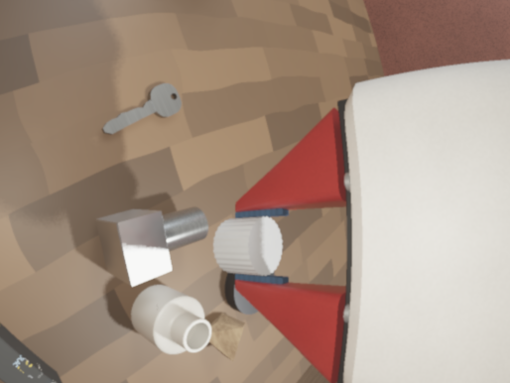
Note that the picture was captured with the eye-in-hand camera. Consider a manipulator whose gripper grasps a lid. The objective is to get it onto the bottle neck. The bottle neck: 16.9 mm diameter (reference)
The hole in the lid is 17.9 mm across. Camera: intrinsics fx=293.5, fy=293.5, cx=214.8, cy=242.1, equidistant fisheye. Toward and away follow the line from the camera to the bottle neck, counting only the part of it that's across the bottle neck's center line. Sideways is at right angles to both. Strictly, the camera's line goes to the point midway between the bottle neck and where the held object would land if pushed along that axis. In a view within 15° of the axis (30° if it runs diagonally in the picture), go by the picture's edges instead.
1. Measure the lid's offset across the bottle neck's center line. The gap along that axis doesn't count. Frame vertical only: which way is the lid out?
Toward the top

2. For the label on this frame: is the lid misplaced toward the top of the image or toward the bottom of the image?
Top

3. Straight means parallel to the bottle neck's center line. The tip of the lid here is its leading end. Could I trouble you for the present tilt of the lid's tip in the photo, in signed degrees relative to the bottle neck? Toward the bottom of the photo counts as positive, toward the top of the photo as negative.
+8°

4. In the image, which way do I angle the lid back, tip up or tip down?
Tip up
